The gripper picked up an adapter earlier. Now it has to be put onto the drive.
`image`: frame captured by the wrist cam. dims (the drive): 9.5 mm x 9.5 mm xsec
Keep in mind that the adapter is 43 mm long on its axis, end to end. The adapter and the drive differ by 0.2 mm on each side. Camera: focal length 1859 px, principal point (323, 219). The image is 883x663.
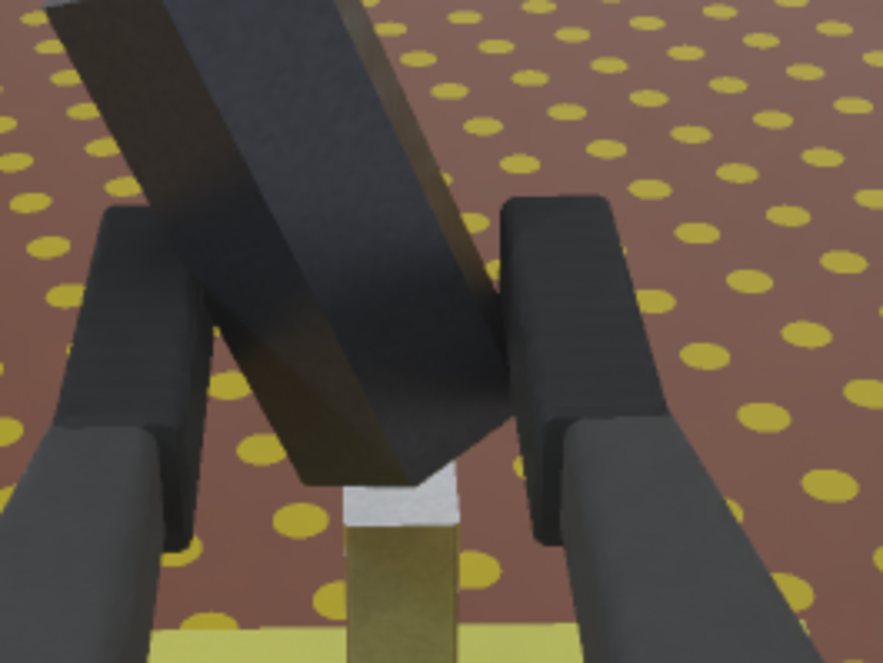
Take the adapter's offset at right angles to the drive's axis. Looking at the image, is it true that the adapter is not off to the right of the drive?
No
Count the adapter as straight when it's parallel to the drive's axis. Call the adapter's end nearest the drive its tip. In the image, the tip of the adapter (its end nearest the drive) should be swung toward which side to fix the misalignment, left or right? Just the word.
left
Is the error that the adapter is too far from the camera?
No
